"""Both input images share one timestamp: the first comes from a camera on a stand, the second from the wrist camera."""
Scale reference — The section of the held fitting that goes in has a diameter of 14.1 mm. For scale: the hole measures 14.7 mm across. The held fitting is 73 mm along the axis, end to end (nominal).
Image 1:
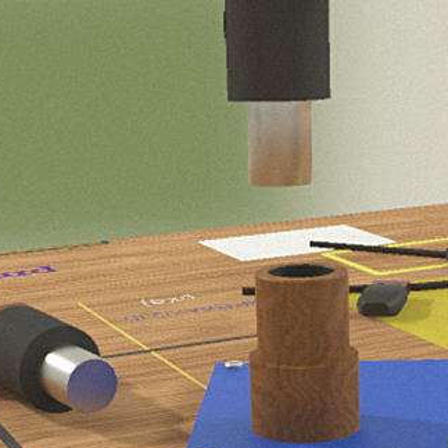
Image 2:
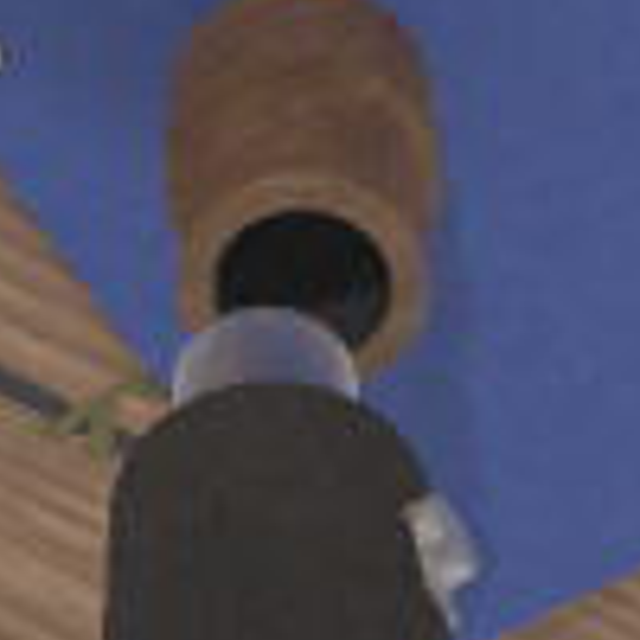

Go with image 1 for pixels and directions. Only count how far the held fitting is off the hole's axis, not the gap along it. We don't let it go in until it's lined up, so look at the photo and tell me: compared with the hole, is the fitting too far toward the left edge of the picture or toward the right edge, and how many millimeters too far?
Toward the left edge, 4.0 mm
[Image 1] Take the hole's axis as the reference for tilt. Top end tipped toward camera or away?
away
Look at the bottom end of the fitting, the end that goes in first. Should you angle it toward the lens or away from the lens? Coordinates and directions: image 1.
away
